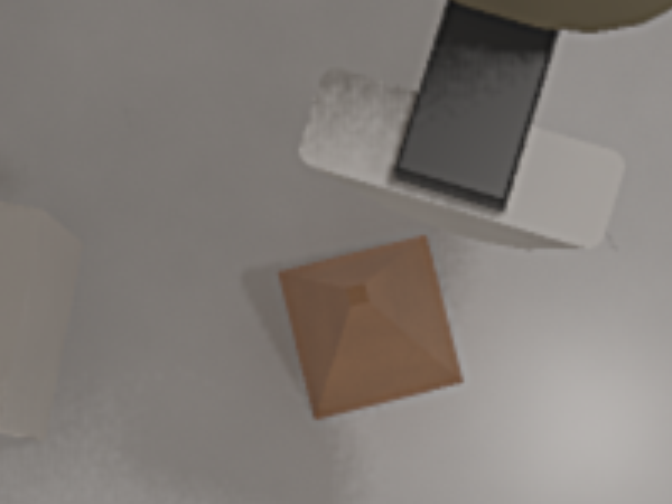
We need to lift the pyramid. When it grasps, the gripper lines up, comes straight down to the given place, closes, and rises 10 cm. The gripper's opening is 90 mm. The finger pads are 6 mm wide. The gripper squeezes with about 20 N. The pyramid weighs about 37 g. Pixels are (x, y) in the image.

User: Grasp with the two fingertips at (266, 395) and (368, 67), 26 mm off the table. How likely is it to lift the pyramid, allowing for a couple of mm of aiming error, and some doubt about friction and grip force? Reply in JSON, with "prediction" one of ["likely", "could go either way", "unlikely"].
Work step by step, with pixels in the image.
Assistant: Way in: clear.
The fingers overlap it by 7 mm from their tips.
They only catch its edge, so the first finger pushes it aside.
Answer: {"prediction": "unlikely"}
